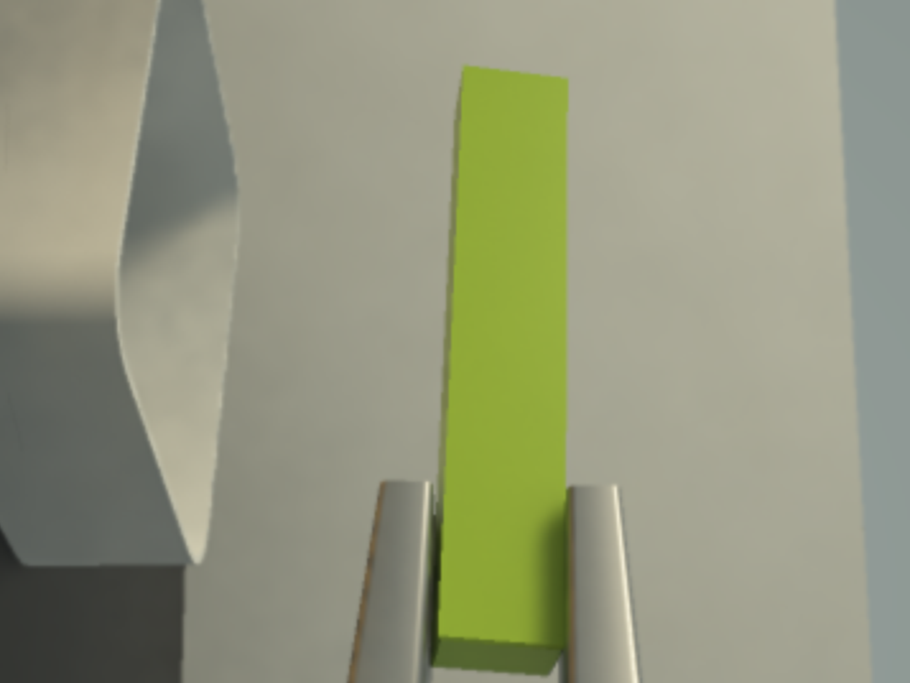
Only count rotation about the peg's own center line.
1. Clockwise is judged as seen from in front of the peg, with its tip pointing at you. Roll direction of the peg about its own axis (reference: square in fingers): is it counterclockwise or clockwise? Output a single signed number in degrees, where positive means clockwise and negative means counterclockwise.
-8
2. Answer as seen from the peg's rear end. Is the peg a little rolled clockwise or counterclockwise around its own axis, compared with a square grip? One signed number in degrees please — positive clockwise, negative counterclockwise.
8
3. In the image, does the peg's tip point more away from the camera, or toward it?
away
